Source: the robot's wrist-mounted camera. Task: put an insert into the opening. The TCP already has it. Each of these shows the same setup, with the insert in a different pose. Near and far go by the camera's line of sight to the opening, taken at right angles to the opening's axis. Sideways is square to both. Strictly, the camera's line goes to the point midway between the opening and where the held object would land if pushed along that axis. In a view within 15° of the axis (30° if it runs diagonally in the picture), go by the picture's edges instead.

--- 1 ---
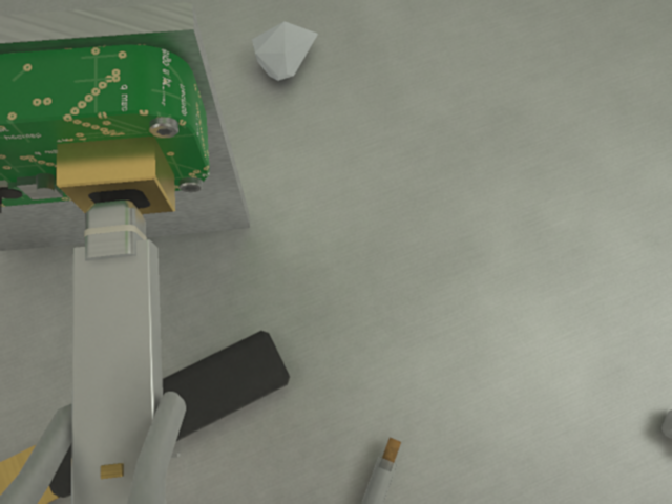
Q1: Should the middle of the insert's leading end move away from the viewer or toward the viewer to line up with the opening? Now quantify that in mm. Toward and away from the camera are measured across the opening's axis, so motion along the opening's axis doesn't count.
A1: 6.6 mm away

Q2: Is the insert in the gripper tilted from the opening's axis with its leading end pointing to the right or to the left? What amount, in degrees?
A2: 0 degrees

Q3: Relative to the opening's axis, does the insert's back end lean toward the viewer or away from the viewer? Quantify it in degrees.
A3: 0 degrees

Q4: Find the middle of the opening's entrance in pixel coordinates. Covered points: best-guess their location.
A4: [120, 200]

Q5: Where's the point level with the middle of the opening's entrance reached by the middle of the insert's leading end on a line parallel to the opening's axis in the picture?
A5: [115, 188]

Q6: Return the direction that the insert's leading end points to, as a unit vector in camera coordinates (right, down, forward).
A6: [-0.11, -0.95, 0.28]

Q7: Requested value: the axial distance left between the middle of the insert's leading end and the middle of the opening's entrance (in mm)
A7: 4.6

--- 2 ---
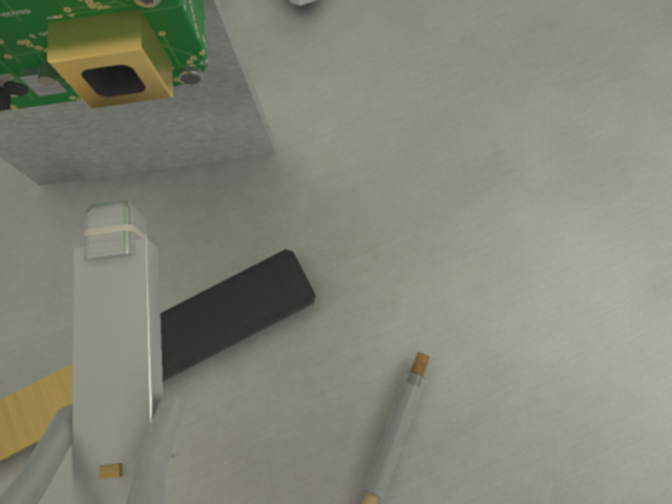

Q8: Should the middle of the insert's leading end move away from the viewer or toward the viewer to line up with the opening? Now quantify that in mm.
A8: 0.0 mm

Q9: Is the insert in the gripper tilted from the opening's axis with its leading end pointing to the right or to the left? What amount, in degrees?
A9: 0 degrees

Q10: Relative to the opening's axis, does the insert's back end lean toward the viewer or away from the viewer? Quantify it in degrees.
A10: 0 degrees

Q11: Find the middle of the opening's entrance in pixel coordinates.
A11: [114, 81]

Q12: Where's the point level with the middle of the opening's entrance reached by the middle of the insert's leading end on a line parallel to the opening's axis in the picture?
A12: [114, 81]

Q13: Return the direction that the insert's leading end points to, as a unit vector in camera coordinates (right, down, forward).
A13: [-0.11, -0.95, 0.28]

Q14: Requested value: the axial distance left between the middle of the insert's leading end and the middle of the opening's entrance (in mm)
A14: 29.9

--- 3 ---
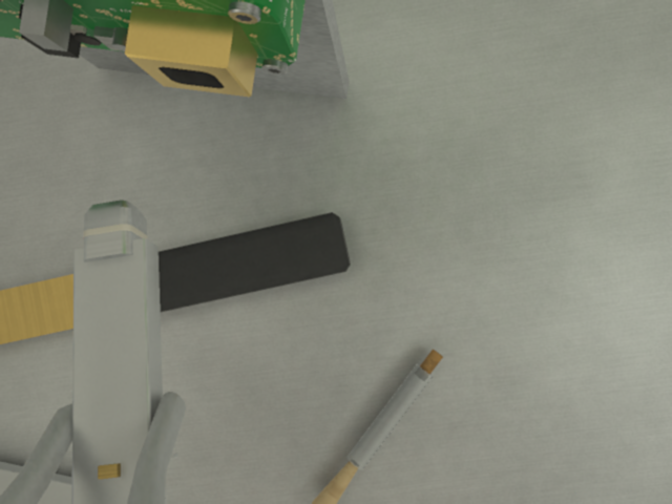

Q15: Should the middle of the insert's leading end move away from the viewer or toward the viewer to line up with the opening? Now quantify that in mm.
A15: 7.4 mm toward

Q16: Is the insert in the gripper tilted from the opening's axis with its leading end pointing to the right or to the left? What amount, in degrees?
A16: 9 degrees left

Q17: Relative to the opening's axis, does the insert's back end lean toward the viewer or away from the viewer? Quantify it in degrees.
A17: 19 degrees toward

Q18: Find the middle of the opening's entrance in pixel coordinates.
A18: [192, 78]

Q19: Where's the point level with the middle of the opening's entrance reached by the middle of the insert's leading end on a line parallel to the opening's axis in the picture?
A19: [136, 74]

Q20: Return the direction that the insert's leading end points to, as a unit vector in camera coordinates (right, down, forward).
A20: [-0.11, -0.95, 0.28]

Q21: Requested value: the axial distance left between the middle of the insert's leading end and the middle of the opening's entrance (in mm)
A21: 28.0

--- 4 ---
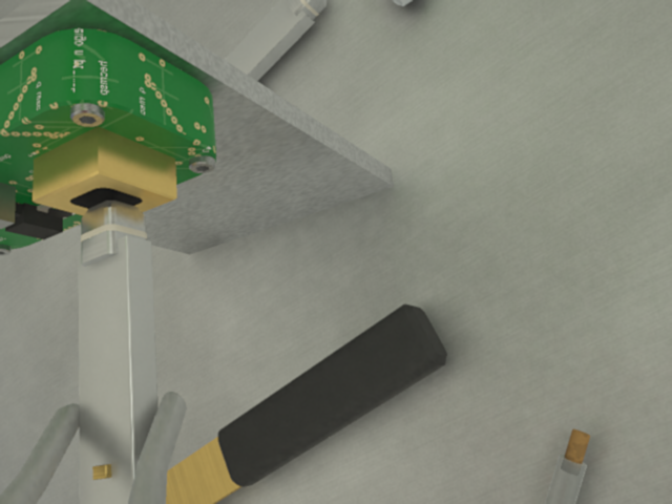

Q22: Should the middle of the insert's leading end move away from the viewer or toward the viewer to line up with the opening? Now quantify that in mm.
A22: 1.0 mm toward

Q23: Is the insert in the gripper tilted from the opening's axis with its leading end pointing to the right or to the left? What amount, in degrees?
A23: 0 degrees

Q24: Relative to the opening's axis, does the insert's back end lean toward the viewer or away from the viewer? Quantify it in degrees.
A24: 1 degree toward

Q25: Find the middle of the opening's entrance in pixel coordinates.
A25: [106, 201]

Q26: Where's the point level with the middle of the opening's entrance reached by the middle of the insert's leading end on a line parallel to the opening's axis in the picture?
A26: [113, 203]

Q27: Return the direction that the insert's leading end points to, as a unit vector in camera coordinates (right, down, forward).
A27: [-0.12, -0.95, 0.29]

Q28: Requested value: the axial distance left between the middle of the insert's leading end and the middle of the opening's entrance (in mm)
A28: 1.5

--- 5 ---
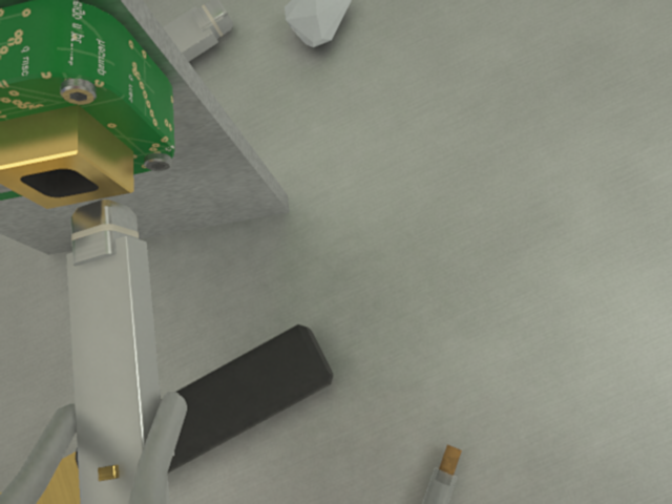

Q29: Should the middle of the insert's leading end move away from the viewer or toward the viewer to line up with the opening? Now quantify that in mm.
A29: 5.8 mm toward

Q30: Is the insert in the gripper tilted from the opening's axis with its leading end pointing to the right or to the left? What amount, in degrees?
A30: 4 degrees left

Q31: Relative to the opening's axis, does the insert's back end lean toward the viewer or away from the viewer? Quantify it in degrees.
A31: 2 degrees away

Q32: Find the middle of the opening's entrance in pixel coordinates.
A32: [60, 183]

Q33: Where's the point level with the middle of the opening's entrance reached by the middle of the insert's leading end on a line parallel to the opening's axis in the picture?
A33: [103, 197]

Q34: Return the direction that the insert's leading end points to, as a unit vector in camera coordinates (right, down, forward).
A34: [-0.16, -0.95, 0.25]

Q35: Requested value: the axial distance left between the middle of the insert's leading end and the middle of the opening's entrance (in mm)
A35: 2.4

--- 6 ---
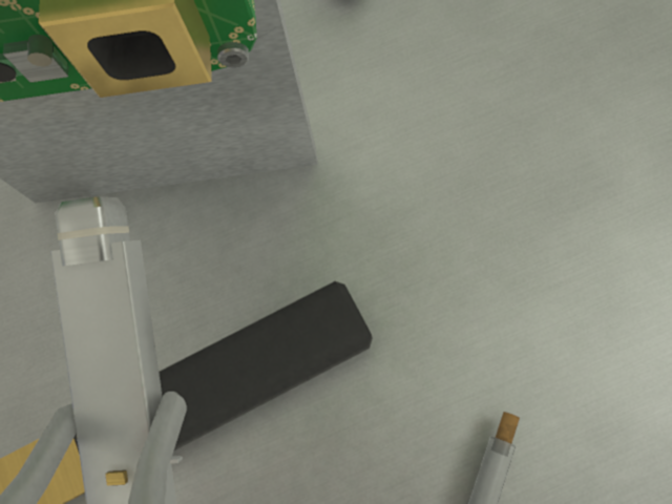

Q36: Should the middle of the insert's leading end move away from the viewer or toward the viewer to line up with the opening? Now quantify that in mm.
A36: 27.6 mm toward

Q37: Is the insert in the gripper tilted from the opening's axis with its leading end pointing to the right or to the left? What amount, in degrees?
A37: 8 degrees left

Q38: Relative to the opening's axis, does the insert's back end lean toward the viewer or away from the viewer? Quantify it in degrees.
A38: 19 degrees away

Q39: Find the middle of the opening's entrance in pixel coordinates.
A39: [133, 56]

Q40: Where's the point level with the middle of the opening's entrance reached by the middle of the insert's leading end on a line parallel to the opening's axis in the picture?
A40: [90, 140]

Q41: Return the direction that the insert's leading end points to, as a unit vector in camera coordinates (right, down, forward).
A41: [-0.13, -0.99, -0.03]

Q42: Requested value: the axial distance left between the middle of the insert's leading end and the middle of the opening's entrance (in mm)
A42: 12.5

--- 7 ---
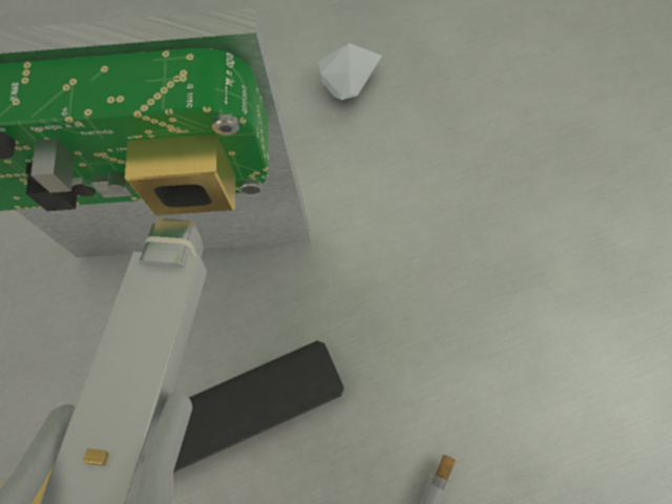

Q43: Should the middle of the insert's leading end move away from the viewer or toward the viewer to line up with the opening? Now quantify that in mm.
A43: 1.4 mm away

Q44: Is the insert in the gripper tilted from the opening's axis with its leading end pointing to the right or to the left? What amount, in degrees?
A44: 13 degrees right

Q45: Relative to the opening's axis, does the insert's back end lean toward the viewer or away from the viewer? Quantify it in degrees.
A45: 10 degrees toward

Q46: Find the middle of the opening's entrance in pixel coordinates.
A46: [183, 196]

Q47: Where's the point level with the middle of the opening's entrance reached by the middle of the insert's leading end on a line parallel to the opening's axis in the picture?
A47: [181, 193]

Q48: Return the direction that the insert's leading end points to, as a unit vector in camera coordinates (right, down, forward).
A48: [0.13, -0.83, 0.54]

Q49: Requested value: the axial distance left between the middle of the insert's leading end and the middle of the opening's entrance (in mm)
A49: 9.0

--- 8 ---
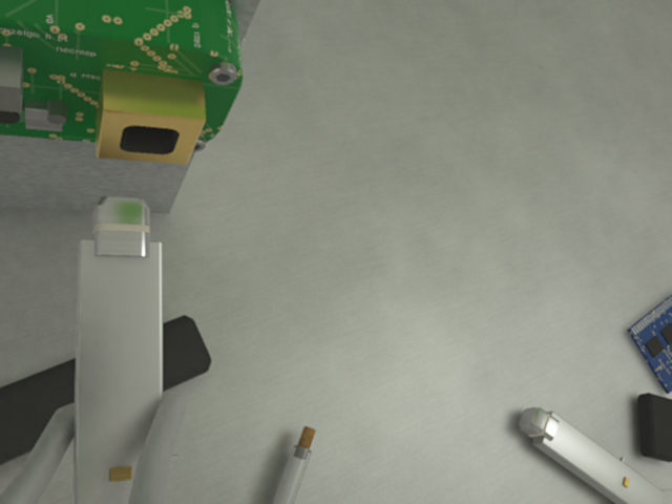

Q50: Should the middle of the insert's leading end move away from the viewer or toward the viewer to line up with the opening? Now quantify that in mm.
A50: 1.9 mm away

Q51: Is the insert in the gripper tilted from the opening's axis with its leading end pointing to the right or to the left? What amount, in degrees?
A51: 2 degrees right

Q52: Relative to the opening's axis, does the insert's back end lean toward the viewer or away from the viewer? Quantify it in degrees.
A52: 9 degrees away

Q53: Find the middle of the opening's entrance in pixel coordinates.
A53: [149, 140]

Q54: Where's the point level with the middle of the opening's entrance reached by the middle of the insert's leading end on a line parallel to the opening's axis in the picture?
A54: [119, 135]

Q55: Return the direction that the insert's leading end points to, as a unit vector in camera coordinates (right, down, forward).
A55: [-0.05, -0.98, 0.18]

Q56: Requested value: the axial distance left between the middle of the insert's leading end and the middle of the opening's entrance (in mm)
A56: 15.1
